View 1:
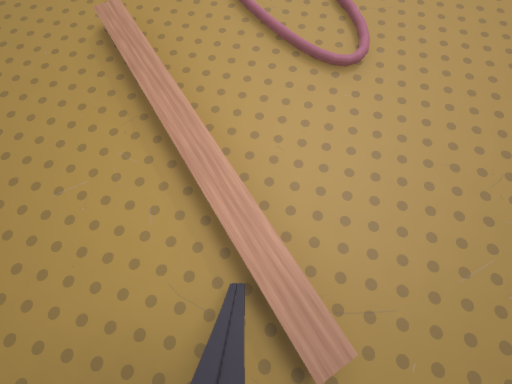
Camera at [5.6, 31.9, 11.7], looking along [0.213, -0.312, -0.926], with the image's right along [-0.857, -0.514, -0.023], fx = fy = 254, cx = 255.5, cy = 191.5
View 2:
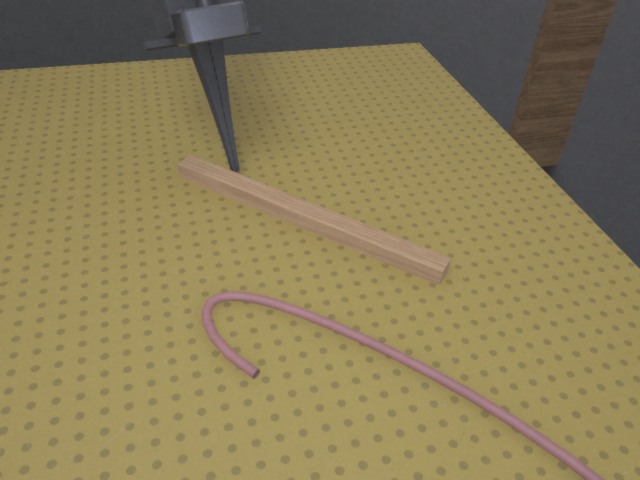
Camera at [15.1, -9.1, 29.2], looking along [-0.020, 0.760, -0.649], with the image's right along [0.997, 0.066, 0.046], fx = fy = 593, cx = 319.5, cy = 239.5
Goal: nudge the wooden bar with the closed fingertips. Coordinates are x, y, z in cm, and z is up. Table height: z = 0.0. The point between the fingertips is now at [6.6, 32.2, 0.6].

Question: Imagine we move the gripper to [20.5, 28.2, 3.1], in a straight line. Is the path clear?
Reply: Yes

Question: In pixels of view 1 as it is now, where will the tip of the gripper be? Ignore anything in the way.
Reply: [36, 53]

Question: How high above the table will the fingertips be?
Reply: 3.1 cm

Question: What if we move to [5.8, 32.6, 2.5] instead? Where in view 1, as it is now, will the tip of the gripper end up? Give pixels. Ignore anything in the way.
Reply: [247, 312]

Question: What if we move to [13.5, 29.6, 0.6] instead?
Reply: [148, 165]

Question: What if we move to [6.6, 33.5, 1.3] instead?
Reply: [216, 321]

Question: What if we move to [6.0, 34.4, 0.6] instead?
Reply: [219, 349]

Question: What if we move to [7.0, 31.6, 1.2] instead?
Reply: [236, 269]
